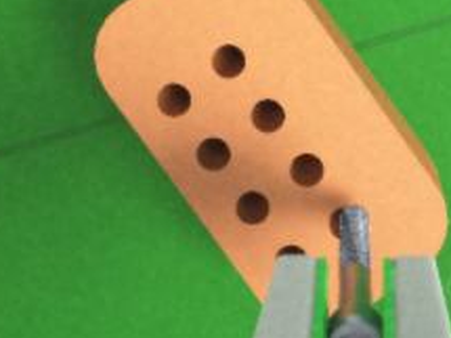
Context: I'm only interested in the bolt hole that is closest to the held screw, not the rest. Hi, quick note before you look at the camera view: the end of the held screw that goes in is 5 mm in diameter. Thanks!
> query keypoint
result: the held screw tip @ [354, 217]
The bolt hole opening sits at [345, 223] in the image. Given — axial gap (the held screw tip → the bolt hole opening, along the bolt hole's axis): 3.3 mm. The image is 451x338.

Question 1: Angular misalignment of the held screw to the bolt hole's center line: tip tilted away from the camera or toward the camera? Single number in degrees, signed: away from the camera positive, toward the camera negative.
-12

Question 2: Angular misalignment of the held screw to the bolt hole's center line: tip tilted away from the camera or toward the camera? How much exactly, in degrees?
Toward, 12 degrees

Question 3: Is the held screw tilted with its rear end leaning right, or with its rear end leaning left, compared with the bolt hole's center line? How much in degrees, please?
Right, 2 degrees

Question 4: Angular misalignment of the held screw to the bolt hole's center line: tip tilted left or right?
Left

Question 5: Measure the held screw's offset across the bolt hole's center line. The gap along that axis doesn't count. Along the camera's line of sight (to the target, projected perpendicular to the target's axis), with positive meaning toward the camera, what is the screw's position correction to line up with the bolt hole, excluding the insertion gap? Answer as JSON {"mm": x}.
{"mm": -2}

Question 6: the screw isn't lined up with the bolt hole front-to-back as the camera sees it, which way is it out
forward, toward the camera
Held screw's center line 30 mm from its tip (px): [355, 328]
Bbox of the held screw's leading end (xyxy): [339, 204, 369, 230]
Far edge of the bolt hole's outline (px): [344, 240]
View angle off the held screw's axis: 29 degrees
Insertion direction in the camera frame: [0.00, -0.06, 1.00]
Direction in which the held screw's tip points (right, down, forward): [-0.02, -0.27, 0.96]
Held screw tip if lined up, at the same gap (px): [345, 230]
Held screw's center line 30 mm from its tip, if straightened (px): [350, 285]
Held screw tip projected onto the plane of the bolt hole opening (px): [354, 211]
